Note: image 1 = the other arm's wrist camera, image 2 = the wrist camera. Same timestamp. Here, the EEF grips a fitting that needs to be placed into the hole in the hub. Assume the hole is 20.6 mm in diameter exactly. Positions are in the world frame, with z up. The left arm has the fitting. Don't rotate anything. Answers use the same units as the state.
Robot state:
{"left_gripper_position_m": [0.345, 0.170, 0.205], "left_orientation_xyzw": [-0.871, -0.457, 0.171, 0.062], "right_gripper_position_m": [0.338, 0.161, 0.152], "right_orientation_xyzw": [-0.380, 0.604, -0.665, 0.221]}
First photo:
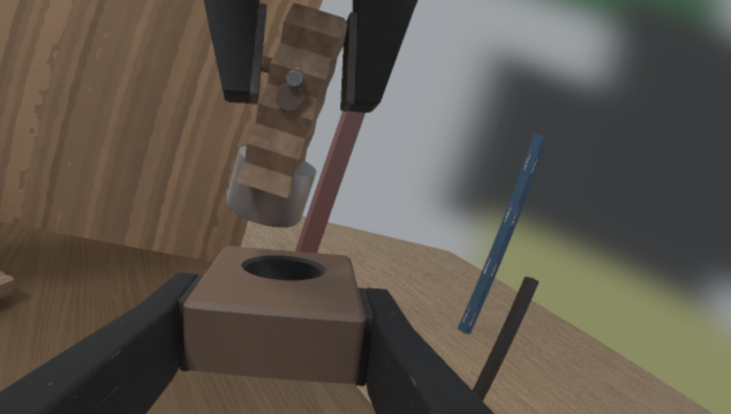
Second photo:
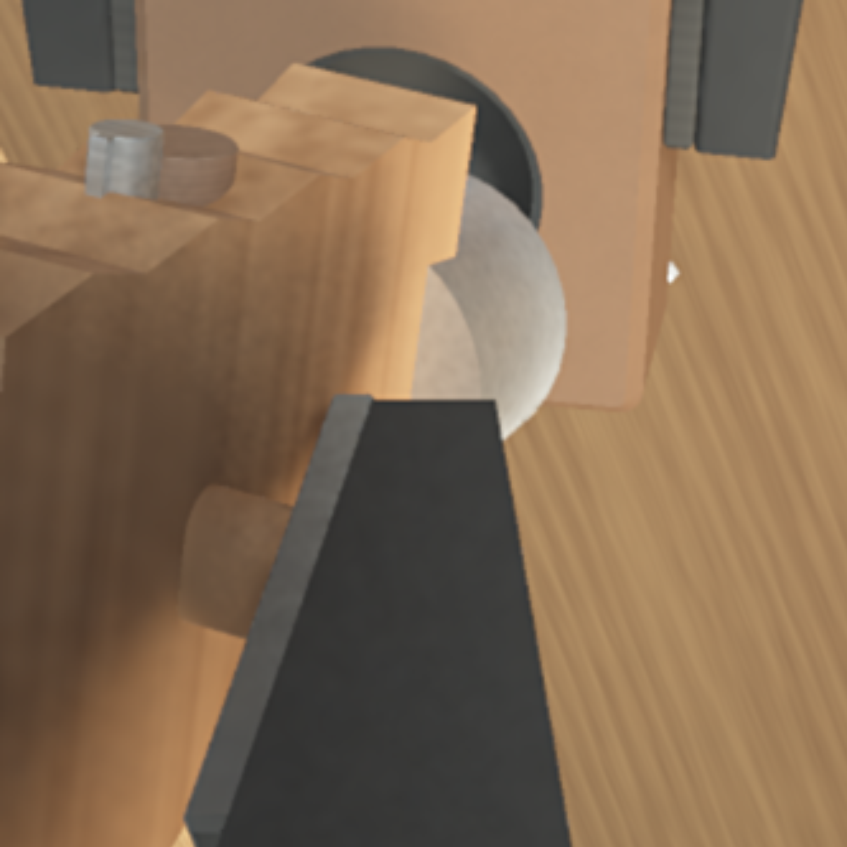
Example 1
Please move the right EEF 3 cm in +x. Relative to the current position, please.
[0.030, 0.000, 0.000]
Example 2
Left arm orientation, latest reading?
[-0.871, -0.457, 0.171, 0.062]
